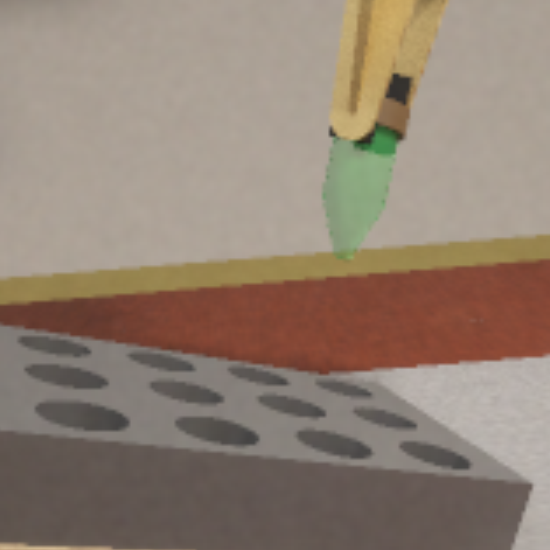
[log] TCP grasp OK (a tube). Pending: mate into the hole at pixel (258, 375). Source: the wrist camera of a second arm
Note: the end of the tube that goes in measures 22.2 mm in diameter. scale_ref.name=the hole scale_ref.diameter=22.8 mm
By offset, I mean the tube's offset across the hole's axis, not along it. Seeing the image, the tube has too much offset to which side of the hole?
The right

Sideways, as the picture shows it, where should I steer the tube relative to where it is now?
Further left

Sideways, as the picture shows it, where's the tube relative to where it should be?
Too far right

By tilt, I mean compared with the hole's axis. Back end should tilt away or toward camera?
toward

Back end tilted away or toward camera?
away

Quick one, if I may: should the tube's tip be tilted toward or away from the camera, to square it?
Away
